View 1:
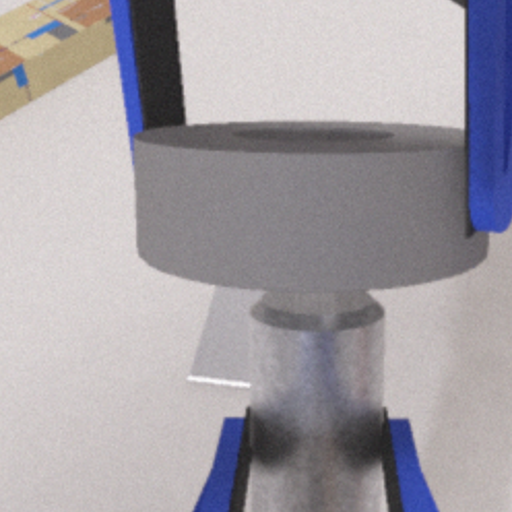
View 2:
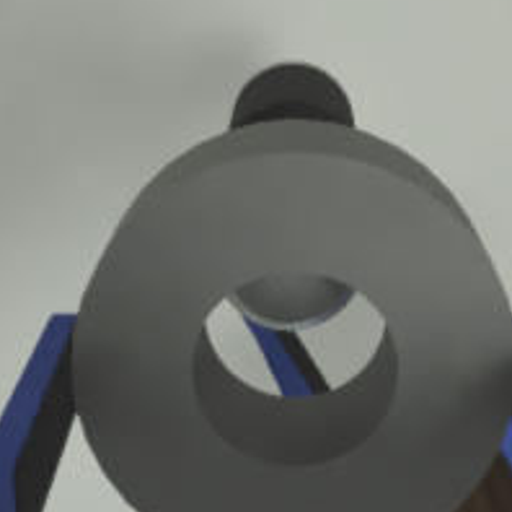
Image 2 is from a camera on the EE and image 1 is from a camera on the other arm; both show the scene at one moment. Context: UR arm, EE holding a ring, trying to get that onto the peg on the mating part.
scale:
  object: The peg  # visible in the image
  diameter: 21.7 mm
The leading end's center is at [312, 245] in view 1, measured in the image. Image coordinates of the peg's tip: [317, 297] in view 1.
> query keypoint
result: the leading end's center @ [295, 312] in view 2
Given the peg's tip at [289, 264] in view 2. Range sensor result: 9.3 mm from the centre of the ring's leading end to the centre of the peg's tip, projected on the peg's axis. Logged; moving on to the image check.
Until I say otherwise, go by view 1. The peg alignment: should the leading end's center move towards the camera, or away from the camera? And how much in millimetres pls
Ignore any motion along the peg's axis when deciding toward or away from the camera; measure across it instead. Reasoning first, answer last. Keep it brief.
View 1: leading end at [312, 245], peg at [317, 297]
View 2: leading end at [295, 312], peg at [289, 264]
Let g be the gap along the axis, d the offset away from view 1's camera, and s the offset to the right in view 1
s ≈ -0.8 mm
In view 1 it looks 8.0 mm out along the axis: 0.96 g + 0.28 d = 8.0
In view 2 it looks 6.3 mm out along the axis: 0.35 g - 0.8 d - 0.49 s = 6.3
Solving: g = 9.3 mm, d = -3.3 mm
Final answer: 3.3 mm away
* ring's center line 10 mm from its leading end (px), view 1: [312, 180]
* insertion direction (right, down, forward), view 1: [0.00, 0.98, 0.19]
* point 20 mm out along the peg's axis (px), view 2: [287, 322]
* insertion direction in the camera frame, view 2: [-0.01, -0.16, 0.99]
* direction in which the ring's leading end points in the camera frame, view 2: [-0.01, -0.16, 0.99]
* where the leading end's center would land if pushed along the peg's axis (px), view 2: [295, 286]
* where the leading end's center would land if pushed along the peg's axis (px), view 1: [312, 303]
